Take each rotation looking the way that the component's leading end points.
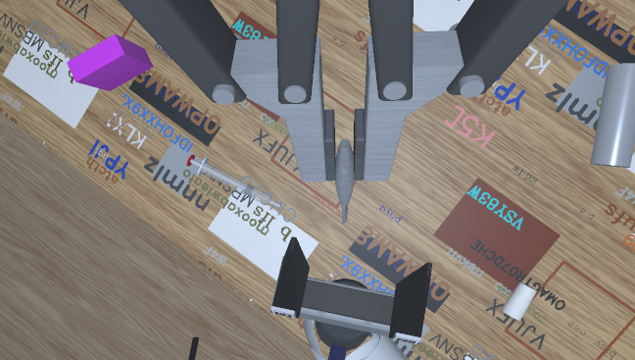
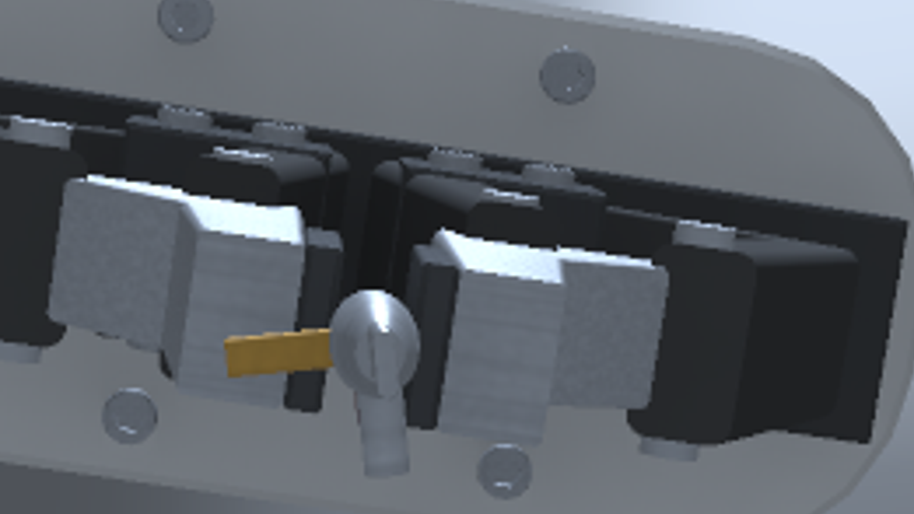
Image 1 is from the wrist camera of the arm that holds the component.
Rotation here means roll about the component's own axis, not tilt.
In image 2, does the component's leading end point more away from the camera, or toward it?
Toward
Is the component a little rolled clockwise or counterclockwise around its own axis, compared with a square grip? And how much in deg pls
Clockwise, 14°
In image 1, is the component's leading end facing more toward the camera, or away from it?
Away
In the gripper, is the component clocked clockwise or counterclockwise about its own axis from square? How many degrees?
Clockwise, 14°
